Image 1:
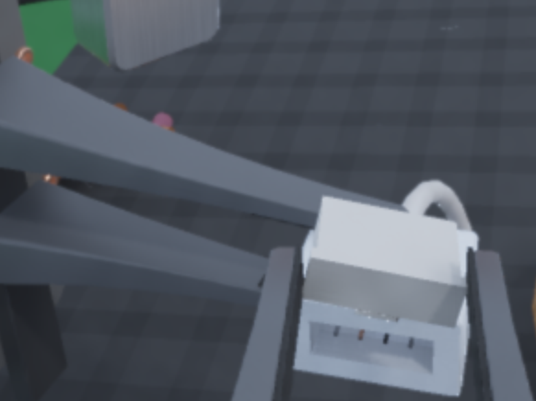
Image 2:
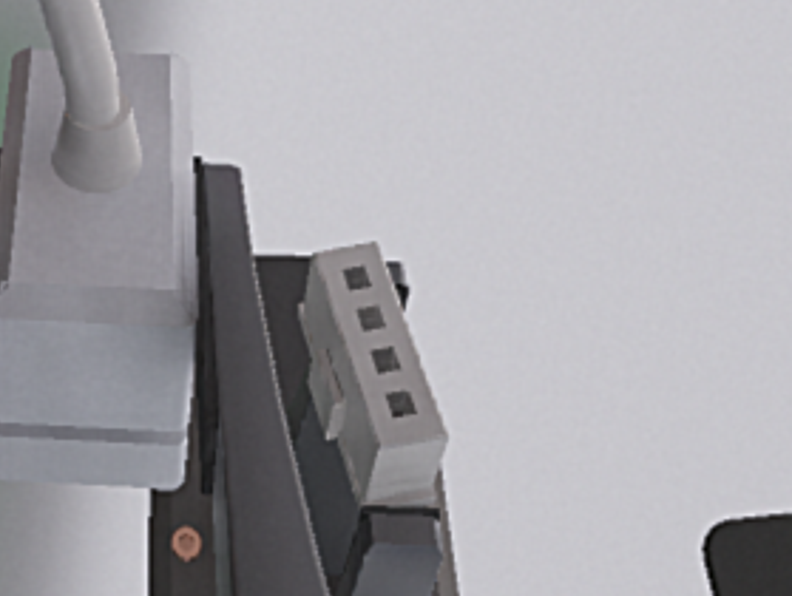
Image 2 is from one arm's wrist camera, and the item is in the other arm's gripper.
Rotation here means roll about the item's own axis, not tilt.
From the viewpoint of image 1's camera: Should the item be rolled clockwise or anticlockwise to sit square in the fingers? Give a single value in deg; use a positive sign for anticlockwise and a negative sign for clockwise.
13
